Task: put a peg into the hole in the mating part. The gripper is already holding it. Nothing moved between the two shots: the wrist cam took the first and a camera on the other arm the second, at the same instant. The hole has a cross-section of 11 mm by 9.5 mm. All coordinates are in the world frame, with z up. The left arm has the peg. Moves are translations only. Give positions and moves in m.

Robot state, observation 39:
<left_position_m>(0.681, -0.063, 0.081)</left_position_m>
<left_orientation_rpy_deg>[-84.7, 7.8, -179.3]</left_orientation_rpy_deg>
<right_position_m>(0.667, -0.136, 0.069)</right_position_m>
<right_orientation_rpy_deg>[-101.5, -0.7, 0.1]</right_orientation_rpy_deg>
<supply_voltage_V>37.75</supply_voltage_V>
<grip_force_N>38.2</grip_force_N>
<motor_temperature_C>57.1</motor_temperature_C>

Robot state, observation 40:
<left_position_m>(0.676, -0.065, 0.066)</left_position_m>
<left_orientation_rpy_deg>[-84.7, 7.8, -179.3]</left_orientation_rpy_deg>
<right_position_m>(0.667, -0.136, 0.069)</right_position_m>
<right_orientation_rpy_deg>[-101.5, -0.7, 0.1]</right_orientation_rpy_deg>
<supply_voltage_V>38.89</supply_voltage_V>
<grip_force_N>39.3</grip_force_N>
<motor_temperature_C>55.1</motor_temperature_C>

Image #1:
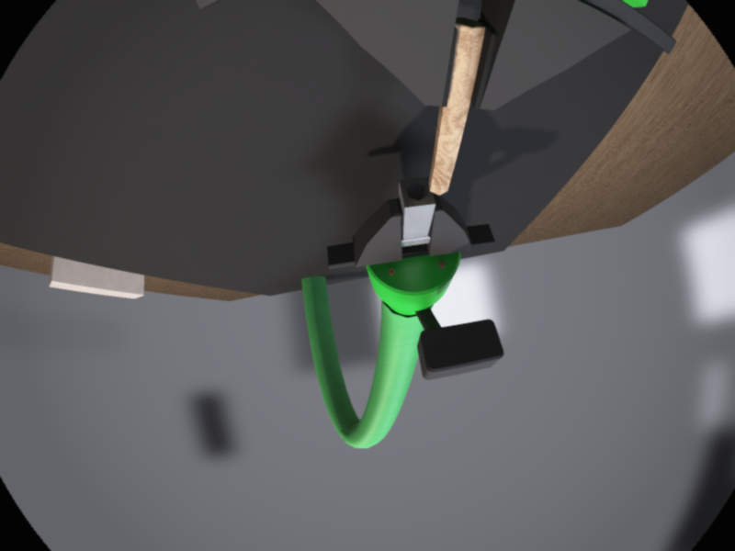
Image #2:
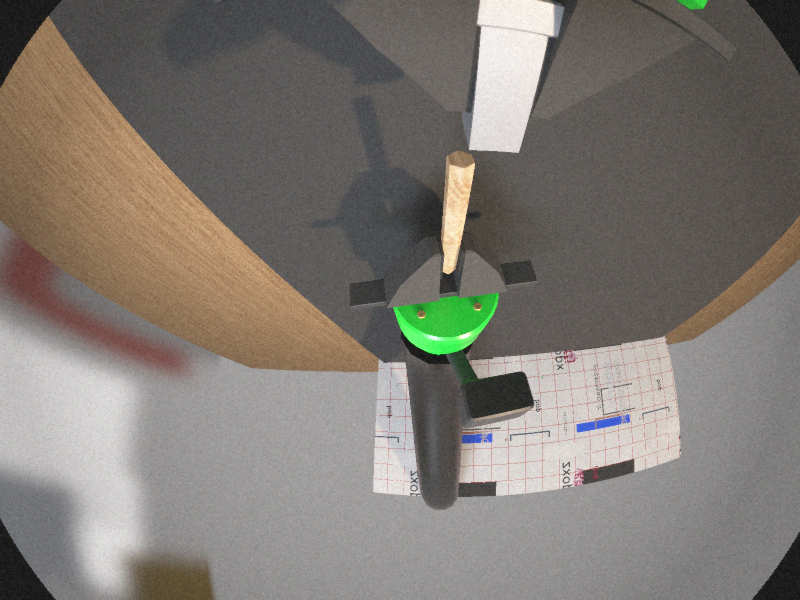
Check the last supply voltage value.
38.89 V
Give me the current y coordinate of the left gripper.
-0.065 m
